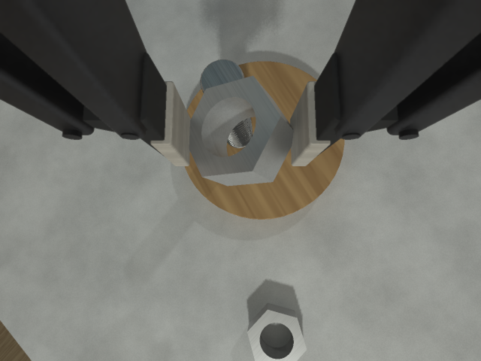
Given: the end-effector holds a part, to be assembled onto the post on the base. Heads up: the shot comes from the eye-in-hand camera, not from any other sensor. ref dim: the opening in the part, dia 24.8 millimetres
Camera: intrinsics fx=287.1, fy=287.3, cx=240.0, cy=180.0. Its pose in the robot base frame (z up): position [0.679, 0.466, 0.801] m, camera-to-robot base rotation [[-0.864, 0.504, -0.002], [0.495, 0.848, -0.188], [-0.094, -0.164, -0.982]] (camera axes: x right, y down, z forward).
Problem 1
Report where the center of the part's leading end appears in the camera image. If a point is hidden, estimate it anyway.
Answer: [250, 142]
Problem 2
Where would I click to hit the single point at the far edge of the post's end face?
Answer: [216, 60]
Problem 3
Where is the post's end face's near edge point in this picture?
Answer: [226, 97]
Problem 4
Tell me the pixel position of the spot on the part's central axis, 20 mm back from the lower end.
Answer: [227, 127]
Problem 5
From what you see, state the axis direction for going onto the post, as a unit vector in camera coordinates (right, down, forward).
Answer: [0.09, 0.16, 0.98]
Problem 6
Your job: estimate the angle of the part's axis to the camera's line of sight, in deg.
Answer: 33°
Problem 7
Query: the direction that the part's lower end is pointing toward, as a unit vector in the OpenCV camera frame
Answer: [0.47, 0.20, 0.86]
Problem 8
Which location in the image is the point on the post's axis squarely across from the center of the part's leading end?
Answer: [217, 66]
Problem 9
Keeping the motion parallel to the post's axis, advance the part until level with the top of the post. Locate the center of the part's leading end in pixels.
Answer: [251, 149]
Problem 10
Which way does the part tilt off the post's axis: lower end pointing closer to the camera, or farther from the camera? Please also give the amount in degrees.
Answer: Closer, 9°
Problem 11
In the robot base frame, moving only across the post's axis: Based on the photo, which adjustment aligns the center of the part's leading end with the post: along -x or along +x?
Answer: -x
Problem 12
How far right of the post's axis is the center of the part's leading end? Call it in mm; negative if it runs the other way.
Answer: 5.1
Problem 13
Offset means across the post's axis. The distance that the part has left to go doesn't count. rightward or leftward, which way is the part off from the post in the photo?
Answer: rightward
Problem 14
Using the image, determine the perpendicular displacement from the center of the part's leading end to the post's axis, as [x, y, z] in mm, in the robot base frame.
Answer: [-5.9, -41.2, 0.0]
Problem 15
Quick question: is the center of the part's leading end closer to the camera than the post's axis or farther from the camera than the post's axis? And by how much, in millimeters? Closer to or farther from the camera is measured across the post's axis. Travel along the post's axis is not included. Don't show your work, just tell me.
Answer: Closer, 41.3 mm
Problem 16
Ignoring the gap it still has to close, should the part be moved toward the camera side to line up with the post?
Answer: No
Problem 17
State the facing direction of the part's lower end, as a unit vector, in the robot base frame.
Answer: [-0.31, 0.24, -0.92]
